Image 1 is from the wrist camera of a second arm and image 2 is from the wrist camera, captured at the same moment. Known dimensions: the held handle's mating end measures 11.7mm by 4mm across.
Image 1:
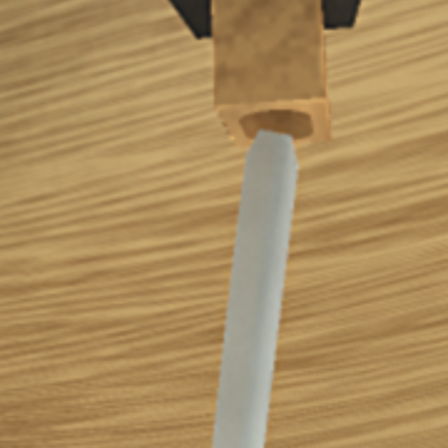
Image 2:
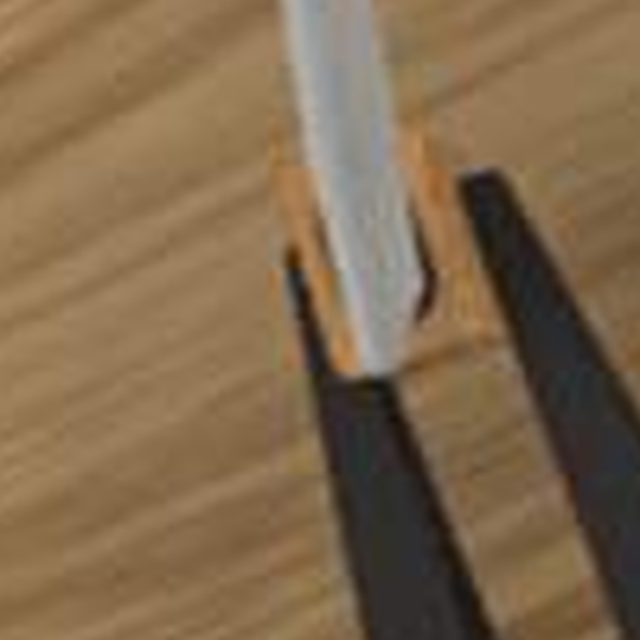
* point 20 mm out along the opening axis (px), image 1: (285, 259)
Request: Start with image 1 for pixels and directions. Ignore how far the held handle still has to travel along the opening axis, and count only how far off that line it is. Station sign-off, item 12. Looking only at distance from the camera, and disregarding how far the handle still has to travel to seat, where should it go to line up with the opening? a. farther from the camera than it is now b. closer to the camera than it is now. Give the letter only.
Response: a
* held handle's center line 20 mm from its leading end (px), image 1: (257, 273)
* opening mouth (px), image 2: (373, 248)
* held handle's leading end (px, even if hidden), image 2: (394, 333)
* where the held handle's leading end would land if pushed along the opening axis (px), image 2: (399, 333)
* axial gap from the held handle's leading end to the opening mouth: 3 mm
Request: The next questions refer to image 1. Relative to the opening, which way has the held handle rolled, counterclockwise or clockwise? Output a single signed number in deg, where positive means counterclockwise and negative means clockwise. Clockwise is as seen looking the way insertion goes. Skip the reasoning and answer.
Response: -32
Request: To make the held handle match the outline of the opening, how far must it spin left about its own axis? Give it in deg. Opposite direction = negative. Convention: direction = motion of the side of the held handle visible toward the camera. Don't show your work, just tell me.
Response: 32
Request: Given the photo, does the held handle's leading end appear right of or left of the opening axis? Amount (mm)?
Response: 0 mm
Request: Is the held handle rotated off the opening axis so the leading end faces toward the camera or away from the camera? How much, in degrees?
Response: toward, 17°
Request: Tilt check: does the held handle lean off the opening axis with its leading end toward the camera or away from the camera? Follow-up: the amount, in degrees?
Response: toward, 17°
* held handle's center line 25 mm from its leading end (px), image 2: (374, 241)
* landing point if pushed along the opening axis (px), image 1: (273, 109)
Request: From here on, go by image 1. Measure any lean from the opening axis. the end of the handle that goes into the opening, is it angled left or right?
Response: right
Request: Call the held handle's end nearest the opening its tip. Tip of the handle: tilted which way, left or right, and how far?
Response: 10° to the right
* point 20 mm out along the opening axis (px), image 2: (333, 239)
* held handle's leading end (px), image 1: (274, 132)
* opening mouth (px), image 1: (277, 126)
